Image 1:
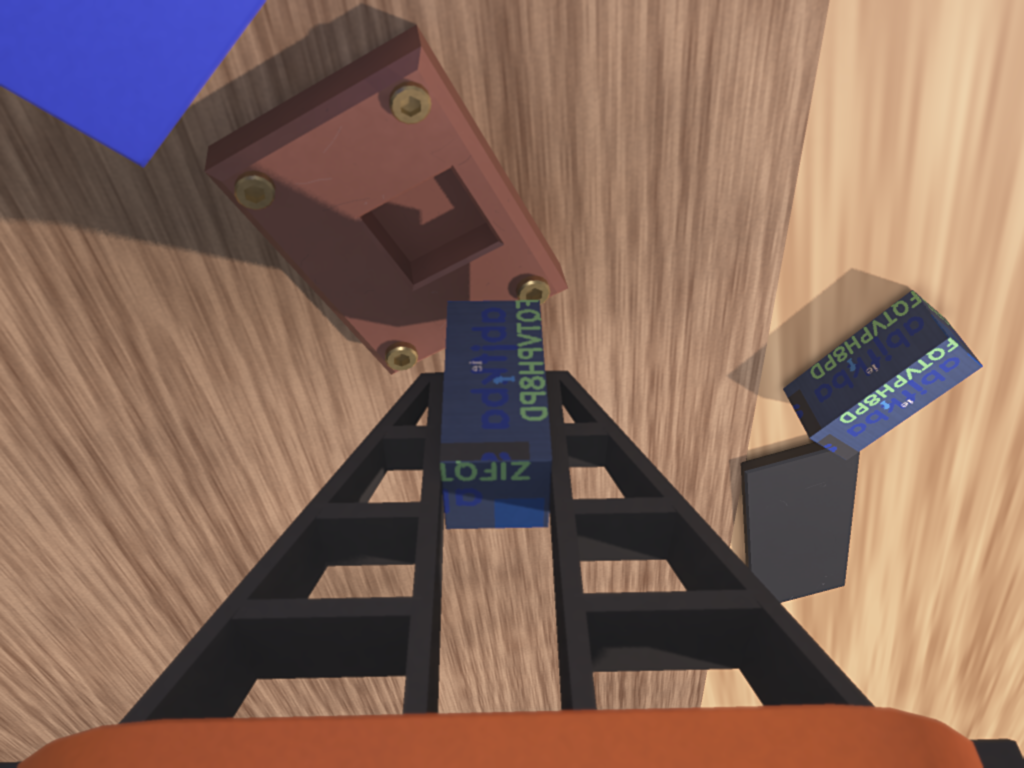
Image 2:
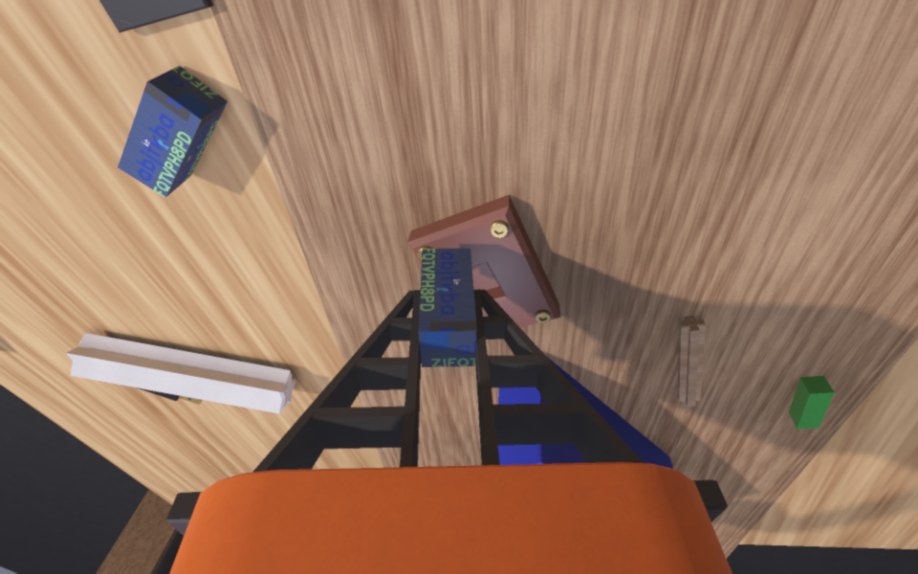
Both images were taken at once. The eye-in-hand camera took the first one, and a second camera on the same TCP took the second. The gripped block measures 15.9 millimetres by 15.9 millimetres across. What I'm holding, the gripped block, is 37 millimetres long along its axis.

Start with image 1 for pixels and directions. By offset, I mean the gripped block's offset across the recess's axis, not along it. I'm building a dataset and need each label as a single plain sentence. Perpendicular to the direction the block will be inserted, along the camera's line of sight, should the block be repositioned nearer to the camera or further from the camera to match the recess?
It should be repositioned nearer to the camera.
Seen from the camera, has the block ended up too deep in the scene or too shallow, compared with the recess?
Too deep
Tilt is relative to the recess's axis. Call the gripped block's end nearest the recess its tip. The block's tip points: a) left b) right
b
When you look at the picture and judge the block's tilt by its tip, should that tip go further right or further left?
The tip should go further left.
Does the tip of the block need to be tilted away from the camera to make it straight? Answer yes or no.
no
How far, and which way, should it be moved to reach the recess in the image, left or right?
7.2 mm left
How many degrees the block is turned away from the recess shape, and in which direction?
27° clockwise
